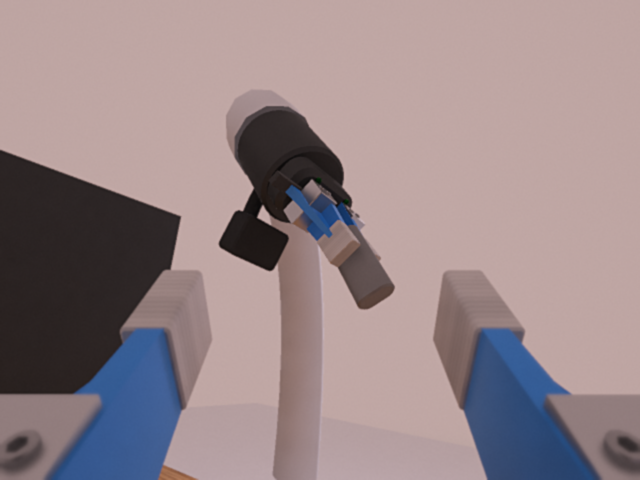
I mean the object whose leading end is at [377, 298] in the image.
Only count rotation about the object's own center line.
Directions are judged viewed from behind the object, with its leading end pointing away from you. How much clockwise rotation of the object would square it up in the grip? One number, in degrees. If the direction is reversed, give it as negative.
11
